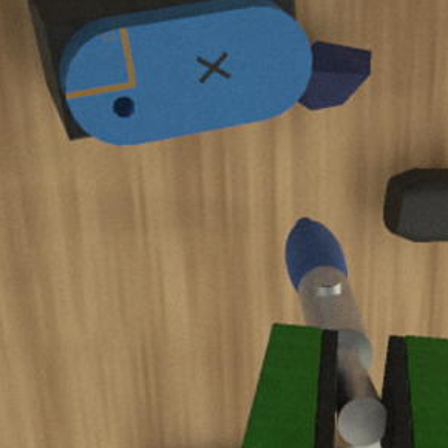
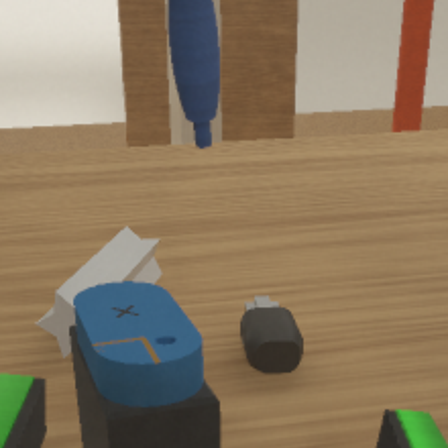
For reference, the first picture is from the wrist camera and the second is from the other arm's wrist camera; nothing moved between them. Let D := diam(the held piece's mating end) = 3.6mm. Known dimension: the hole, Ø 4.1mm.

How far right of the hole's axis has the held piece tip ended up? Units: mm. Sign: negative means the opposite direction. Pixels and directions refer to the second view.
9

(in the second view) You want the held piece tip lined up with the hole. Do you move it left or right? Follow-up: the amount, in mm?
Left, 9 mm

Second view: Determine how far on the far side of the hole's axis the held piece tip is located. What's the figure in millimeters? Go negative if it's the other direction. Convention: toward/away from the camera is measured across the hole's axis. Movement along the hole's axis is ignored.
27

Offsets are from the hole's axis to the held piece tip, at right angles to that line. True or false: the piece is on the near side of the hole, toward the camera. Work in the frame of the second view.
False

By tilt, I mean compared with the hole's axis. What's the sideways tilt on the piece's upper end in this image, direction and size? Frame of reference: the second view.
Left, 4°

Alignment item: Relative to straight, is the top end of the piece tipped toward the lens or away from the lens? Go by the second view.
The top end is tipped 13° toward the lens.

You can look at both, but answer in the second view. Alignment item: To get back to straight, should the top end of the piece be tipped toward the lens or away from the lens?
The top end should be tipped 13° away from the lens.
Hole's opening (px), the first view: [124, 107]
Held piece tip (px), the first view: [304, 226]
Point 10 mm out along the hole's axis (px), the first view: [133, 124]
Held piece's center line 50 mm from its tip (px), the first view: [337, 335]
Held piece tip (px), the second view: [203, 144]
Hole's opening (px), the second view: [165, 340]
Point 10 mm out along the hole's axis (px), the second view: [163, 292]
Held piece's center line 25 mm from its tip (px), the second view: [191, 16]
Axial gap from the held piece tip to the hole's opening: 32 mm
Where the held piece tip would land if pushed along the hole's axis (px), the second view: [207, 291]
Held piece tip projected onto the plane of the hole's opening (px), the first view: [255, 163]
